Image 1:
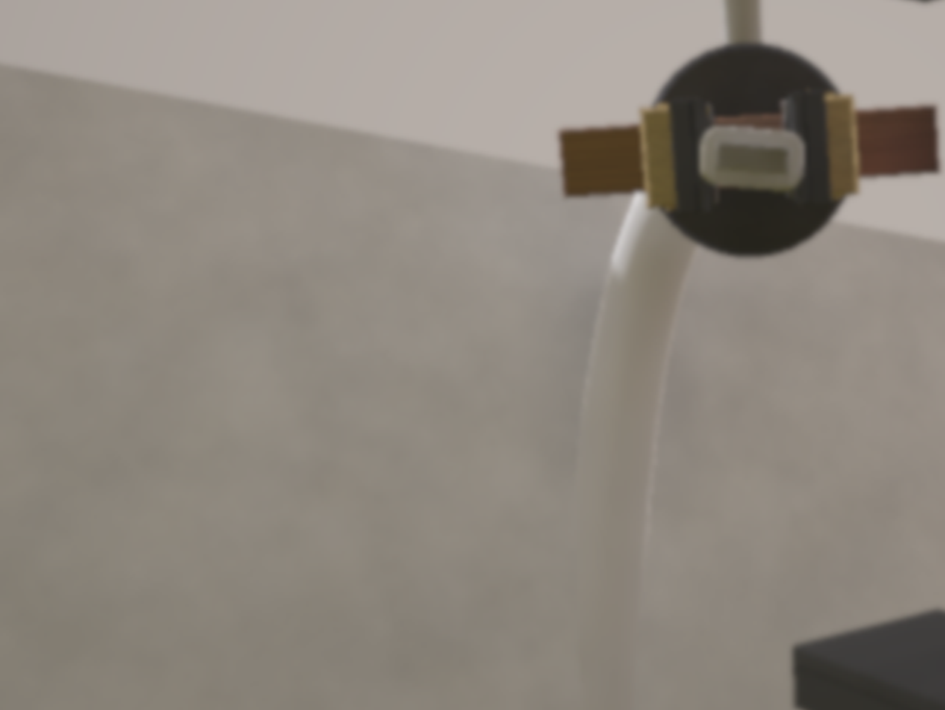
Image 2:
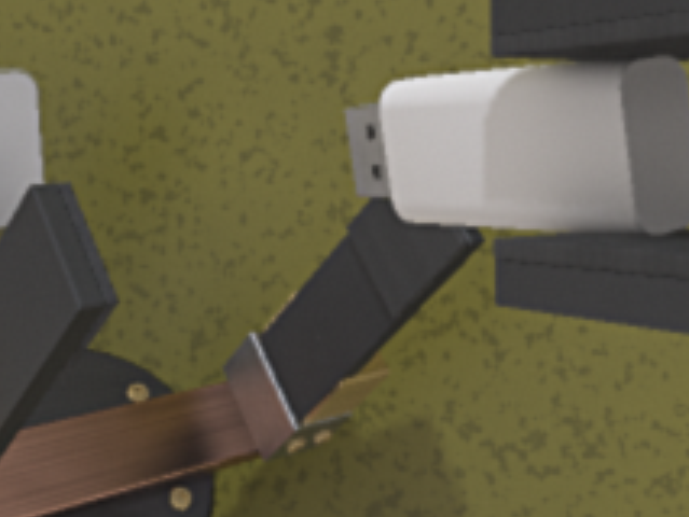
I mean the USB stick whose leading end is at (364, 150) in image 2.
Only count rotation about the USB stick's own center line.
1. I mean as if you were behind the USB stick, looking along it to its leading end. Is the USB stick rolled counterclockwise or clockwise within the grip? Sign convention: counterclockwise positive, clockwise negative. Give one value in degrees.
9
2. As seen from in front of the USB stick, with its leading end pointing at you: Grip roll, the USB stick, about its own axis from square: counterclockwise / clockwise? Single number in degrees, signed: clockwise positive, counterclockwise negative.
9
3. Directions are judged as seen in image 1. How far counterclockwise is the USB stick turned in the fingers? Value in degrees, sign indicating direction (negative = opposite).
-9
